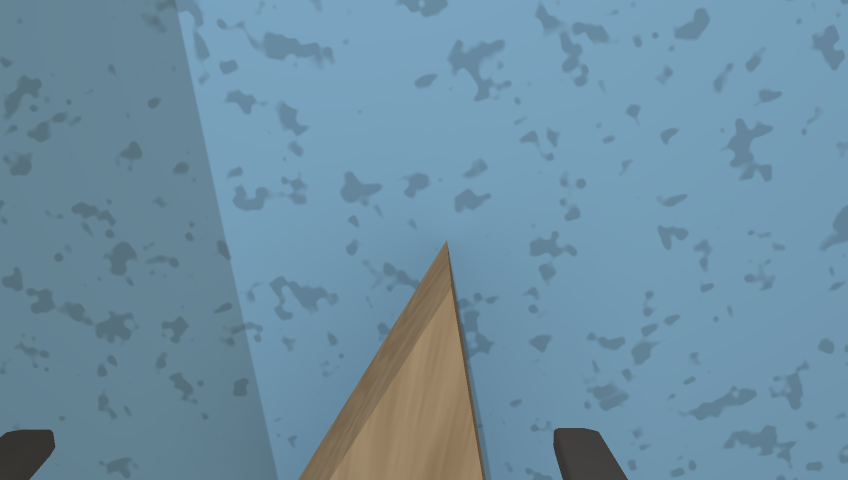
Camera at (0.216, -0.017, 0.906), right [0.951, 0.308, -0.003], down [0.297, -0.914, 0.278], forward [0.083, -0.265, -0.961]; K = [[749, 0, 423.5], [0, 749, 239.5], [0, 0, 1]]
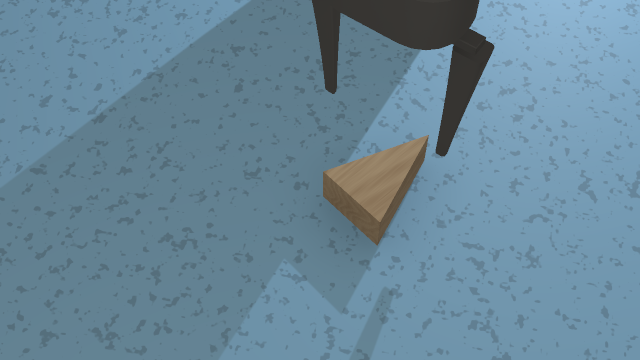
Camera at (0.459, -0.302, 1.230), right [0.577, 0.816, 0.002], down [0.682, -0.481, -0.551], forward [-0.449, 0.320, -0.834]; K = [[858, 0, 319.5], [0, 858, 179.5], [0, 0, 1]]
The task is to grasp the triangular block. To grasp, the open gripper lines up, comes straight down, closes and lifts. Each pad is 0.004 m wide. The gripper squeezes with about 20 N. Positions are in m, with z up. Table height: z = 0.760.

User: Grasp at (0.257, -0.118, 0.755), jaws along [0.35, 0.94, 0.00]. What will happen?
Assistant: A finger hits the table on the way in.

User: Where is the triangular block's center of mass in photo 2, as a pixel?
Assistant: (376, 187)
